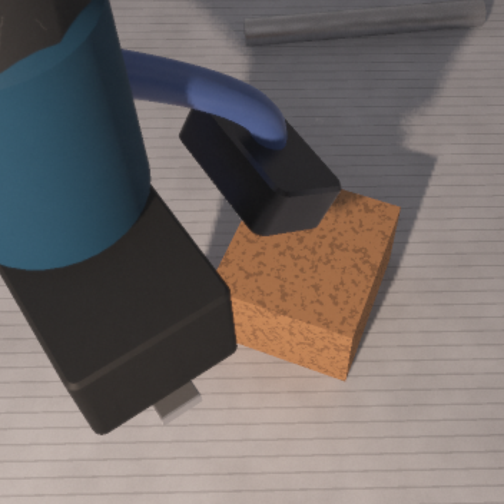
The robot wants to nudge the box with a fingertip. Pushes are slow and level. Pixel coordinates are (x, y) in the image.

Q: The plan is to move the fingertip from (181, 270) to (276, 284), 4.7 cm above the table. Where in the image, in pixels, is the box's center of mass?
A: (306, 272)

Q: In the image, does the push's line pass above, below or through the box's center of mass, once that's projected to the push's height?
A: Below it

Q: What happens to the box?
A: It slides, and turns counterclockwise by about 20° (seen from above).
